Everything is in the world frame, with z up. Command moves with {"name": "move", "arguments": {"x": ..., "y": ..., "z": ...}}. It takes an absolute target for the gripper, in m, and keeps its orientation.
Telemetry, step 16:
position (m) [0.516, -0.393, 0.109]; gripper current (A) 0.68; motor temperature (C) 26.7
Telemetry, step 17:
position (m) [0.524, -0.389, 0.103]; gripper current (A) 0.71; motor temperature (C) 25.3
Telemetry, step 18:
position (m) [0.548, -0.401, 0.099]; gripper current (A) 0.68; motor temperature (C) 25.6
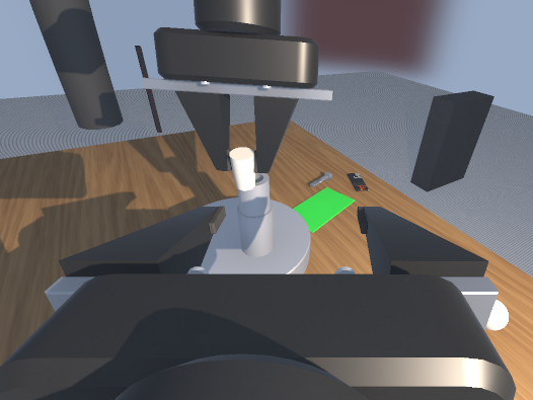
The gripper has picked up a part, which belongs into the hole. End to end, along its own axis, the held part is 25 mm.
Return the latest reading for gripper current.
0.68 A
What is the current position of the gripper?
[0.548, -0.401, 0.099]
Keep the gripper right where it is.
{"name": "move", "arguments": {"x": 0.548, "y": -0.401, "z": 0.099}}
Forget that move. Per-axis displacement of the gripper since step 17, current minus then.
[0.024, -0.012, -0.004]
